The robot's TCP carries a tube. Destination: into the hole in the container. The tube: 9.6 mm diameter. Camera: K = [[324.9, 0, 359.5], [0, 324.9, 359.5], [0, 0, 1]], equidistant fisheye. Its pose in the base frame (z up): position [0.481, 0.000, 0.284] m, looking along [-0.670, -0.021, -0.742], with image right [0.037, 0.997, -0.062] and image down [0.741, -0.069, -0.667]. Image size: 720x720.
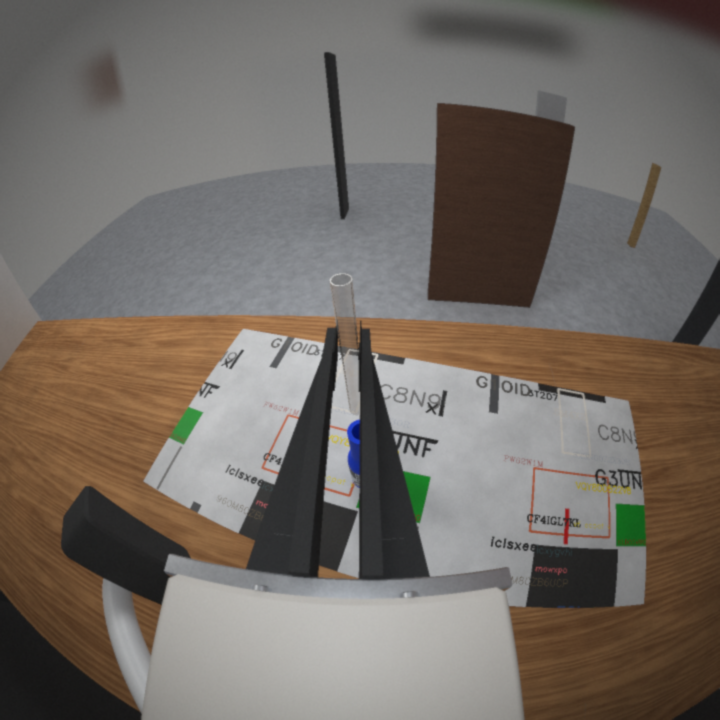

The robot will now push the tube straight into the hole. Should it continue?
Yes. It's lined up and straight, so push it straight in.
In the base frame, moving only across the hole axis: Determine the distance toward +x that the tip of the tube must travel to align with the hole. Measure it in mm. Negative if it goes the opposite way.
1.4
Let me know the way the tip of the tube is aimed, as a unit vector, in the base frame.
[0.00, 0.00, -1.00]
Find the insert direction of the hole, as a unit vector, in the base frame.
[0.00, 0.00, -1.00]
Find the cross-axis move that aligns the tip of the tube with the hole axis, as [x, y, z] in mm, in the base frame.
[1.4, 1.3, 0.0]
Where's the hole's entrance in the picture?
(361, 431)
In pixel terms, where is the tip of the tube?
(356, 409)
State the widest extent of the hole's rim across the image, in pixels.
20 px
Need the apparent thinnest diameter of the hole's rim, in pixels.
17 px
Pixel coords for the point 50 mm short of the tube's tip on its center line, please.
(350, 355)
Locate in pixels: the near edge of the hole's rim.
(362, 440)
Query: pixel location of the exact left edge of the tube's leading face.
(349, 409)
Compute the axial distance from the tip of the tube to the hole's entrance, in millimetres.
26.8 mm
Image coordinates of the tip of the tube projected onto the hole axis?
(359, 410)
